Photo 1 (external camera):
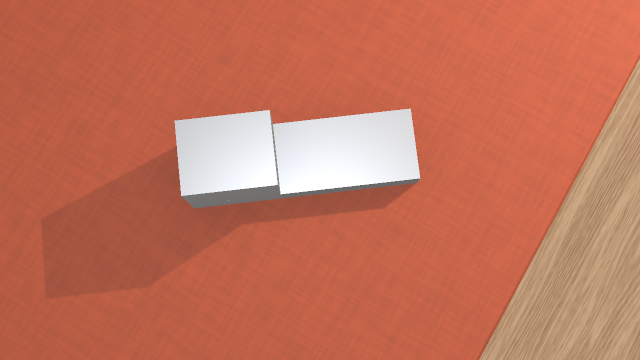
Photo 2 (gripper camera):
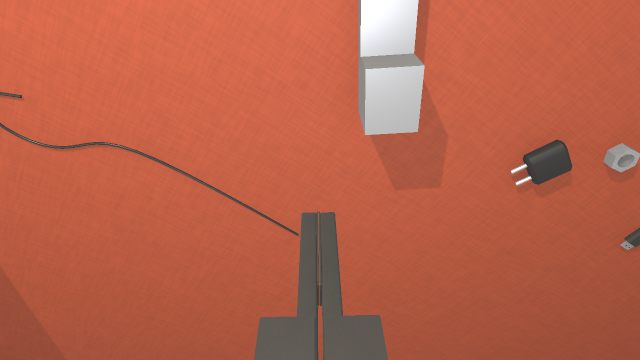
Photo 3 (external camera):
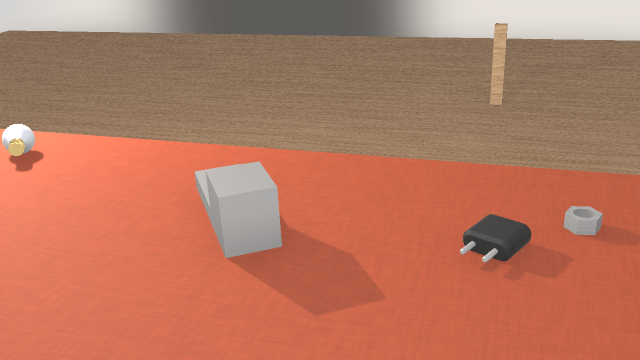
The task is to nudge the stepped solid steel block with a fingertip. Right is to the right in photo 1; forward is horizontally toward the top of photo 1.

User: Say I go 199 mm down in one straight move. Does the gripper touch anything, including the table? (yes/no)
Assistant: no
